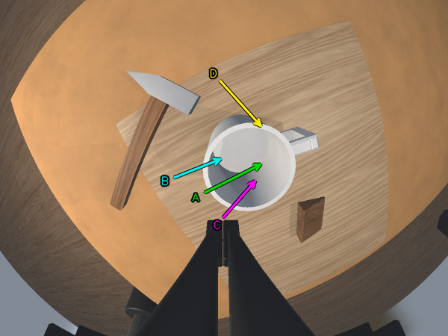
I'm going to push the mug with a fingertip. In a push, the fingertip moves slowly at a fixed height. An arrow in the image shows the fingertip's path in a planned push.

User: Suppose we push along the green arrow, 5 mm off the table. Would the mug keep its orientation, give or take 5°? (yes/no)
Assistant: no
